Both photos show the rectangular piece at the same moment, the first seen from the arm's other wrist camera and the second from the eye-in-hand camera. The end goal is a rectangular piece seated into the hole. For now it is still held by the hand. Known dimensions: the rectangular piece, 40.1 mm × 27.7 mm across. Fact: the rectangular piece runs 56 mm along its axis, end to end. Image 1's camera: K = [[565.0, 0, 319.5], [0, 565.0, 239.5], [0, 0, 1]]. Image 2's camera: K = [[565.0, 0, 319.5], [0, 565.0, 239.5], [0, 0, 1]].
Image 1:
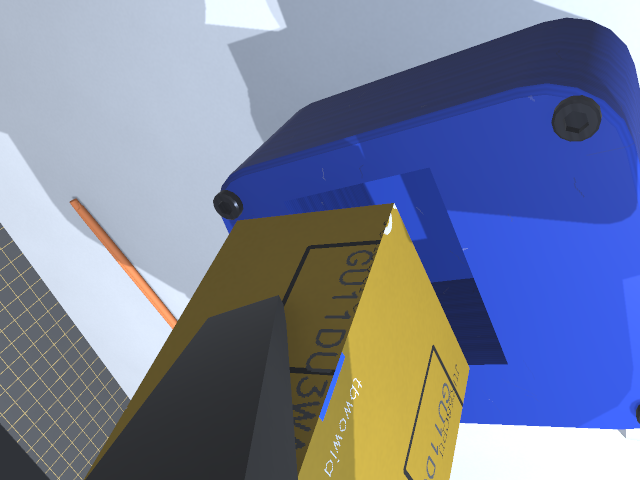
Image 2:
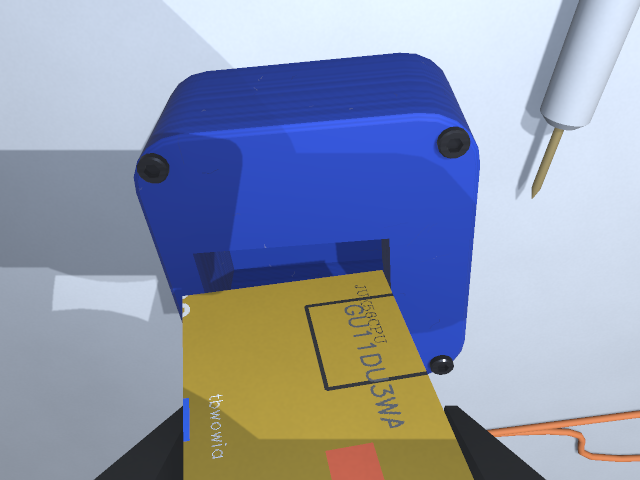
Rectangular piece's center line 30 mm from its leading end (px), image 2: [312, 450]
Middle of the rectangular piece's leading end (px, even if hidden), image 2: [286, 326]
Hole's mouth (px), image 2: [298, 295]
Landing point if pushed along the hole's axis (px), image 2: [287, 308]
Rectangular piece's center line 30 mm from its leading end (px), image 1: [301, 459]
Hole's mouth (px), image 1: [396, 283]
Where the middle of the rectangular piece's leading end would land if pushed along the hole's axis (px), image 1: [371, 273]
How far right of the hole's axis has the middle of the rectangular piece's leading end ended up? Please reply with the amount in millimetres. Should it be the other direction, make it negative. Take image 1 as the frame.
-5
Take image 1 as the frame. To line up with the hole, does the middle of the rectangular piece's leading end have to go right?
Yes
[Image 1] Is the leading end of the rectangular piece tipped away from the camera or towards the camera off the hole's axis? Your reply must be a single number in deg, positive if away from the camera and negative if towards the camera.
-8.6
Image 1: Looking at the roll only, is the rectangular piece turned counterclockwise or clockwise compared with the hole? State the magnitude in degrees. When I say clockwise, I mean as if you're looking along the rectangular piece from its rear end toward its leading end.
Clockwise, 5.6 degrees
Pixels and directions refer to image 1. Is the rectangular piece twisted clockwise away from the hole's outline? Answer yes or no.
Yes
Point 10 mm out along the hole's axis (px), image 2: [296, 329]
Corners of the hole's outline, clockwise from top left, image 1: [283, 201], [429, 167], [508, 364], [371, 366]
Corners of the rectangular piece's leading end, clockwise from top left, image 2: [189, 295], [374, 271], [368, 353], [205, 378]
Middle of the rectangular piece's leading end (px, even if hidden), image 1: [360, 292]
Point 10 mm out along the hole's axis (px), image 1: [377, 320]
